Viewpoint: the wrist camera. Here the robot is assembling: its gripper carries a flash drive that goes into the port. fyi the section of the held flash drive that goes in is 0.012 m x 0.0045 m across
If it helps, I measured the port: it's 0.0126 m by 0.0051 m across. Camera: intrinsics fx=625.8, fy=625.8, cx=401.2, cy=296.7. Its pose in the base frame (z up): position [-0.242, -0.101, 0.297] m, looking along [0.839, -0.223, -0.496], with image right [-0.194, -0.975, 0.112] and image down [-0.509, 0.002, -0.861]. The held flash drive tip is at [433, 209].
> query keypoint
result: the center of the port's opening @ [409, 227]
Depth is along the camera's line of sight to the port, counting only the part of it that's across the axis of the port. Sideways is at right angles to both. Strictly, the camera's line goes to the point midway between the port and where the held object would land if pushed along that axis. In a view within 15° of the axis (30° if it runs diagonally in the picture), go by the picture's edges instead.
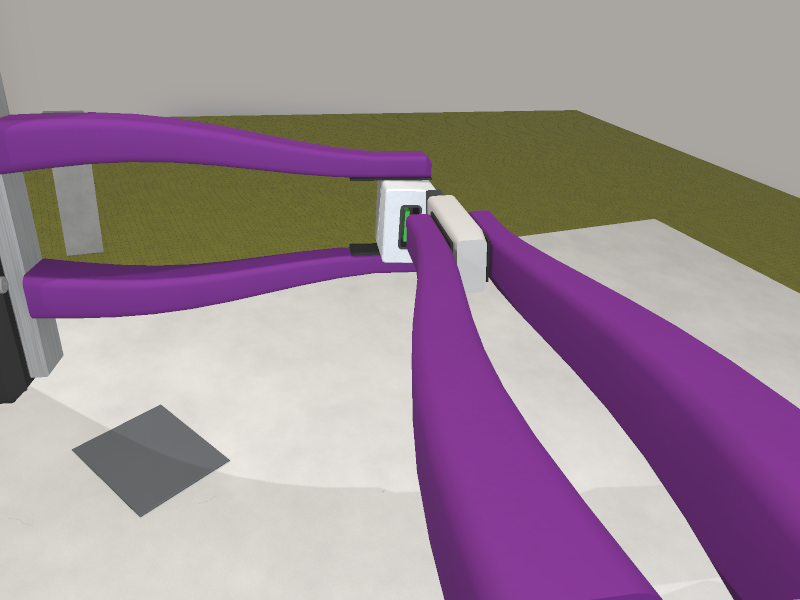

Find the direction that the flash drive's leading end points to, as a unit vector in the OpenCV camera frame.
[-0.13, -0.40, 0.91]

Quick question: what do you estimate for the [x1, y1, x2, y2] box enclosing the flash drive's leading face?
[425, 189, 440, 229]

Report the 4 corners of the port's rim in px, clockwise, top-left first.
[402, 207], [419, 207], [416, 247], [400, 247]

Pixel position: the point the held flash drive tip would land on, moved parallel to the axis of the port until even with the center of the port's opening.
[432, 207]

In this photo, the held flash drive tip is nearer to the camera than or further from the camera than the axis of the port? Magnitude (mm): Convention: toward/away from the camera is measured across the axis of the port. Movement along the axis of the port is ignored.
2.0 mm nearer

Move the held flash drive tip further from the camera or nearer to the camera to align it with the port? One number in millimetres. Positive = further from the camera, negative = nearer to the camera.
2.0

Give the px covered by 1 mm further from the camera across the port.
3.1

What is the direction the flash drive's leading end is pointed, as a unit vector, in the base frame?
[0.99, -0.07, -0.12]

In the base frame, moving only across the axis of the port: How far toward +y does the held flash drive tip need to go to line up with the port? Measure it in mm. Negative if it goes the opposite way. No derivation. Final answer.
6.2

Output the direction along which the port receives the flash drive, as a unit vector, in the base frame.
[0.99, -0.07, -0.12]

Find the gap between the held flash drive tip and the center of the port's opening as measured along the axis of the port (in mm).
2.2

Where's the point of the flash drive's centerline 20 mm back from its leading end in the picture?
[446, 229]

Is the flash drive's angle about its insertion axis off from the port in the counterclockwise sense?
Yes.

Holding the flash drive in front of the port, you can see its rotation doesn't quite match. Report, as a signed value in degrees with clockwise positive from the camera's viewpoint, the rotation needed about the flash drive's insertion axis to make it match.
+5 degrees

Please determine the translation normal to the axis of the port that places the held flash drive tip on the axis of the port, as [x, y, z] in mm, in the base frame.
[-0.4, 6.2, -6.6]
